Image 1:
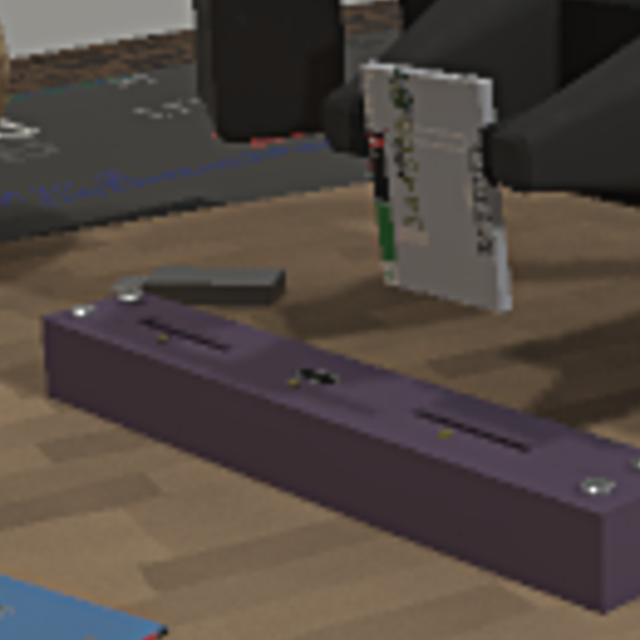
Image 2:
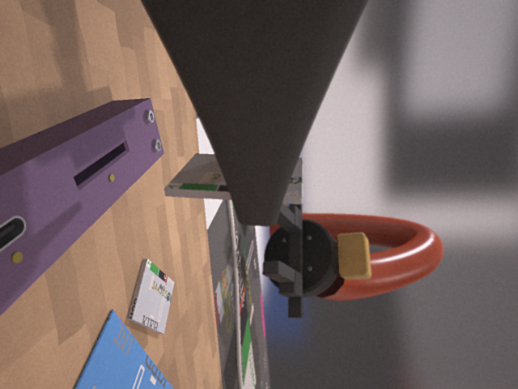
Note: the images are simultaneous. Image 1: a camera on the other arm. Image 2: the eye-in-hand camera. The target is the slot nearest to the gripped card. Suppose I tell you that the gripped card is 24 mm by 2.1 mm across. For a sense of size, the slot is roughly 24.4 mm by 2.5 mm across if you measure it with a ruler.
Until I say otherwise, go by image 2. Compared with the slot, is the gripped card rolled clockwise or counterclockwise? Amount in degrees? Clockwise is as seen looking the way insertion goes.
2° clockwise

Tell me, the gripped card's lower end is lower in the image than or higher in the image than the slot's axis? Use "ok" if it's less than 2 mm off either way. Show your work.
Leading end at (181, 172), slot at (105, 161)
Gap along the axis ≈ 20.5 mm
Pushed straight in, it lands at (110, 174)
Its miss has a component of 13.2 px toward the bottom of the picture
Scale that way ≈ 3.71 px/mm
Offset = 13.2 / 3.71 = 3.6 mm
Final answer: lower

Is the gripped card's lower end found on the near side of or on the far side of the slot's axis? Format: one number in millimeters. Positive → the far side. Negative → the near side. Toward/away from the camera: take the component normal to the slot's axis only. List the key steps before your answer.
Image 2: leading end at (181, 172), slot at (105, 161)
Image 1: leading end at (446, 296), slot at (469, 426)
Let g be the gap along the axis, d the offset away from image 2's camera, and s the offset downward in image 2
s ≈ 3.6 mm
In image 2 it looks 18.0 mm out along the axis: 0.83 g + 0.55 d - 0.01 s = 18.0
In image 1 it looks 18.1 mm out along the axis: 0.94 g - 0.33 d - 0.13 s = 18.1
Solving: g = 20.4 mm, d = 2.0 mm
Final answer: +2.0
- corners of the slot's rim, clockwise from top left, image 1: (404, 409), (417, 405), (537, 444), (524, 449)
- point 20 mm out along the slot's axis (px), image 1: (465, 292)
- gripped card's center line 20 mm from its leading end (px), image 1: (432, 157)
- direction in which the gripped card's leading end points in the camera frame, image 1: [0.05, 0.93, 0.37]
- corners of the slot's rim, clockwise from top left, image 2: (75, 177), (125, 142), (128, 150), (79, 186)
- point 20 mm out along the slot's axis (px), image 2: (176, 158)
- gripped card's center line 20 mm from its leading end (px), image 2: (256, 175)
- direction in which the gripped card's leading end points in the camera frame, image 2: [-0.99, -0.06, 0.12]
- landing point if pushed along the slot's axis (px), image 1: (451, 434)

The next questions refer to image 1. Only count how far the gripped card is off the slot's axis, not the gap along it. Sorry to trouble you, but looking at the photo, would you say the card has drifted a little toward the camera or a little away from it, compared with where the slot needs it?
toward
